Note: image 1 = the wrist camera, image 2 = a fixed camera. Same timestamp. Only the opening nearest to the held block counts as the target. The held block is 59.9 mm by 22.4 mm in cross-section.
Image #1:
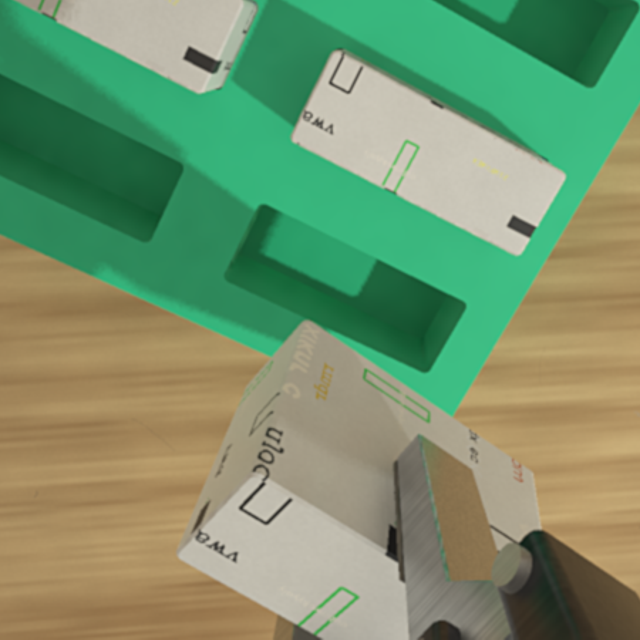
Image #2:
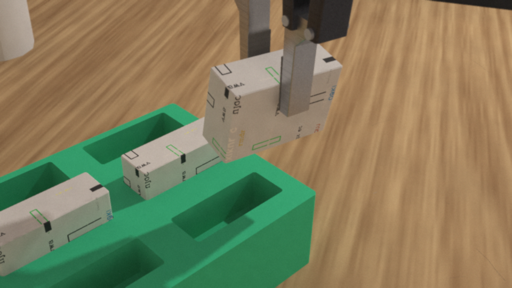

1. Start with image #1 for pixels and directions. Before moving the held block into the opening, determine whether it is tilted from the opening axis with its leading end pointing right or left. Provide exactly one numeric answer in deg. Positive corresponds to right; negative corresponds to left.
5
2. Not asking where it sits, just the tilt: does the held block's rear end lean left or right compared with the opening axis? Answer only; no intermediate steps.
Left
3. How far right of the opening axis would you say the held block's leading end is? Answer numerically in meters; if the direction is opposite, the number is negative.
0.0113
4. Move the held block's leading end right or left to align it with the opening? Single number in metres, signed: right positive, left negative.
-0.0113
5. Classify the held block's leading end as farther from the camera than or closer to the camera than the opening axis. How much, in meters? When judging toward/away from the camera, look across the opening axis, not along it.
Farther, 0.0150 m
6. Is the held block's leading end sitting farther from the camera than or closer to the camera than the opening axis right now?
Farther
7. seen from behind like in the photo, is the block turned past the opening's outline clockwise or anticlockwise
clockwise
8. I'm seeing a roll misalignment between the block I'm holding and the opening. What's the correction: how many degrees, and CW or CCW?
10° CCW
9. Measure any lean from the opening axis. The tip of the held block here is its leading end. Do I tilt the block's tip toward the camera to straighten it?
No.
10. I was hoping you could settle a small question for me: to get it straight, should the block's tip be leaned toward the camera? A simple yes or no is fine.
No
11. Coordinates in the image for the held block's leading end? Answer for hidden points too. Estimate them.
(392, 431)
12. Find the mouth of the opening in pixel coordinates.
(347, 291)
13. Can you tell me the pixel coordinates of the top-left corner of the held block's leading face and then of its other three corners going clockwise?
(307, 319), (532, 472), (466, 528), (247, 387)
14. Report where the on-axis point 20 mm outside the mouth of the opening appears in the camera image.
(343, 321)
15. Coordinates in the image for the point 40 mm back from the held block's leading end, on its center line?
(373, 605)
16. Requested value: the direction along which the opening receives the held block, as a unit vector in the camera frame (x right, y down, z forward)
[-0.05, -0.25, 0.97]
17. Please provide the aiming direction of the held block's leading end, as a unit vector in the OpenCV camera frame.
[0.05, -0.41, 0.91]
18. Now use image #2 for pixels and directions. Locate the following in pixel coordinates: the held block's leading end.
(264, 132)
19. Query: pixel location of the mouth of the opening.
(228, 204)
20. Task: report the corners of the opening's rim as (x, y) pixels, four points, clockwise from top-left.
(169, 219), (254, 171), (283, 190), (198, 242)
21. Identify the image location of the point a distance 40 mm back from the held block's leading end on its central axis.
(278, 68)
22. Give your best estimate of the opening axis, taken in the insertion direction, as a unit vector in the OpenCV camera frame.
[-0.02, 0.82, 0.57]
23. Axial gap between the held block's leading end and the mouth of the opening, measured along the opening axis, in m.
0.0429 m
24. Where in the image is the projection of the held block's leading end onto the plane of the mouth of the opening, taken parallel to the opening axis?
(262, 198)
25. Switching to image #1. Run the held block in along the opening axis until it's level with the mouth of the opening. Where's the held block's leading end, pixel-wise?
(388, 344)
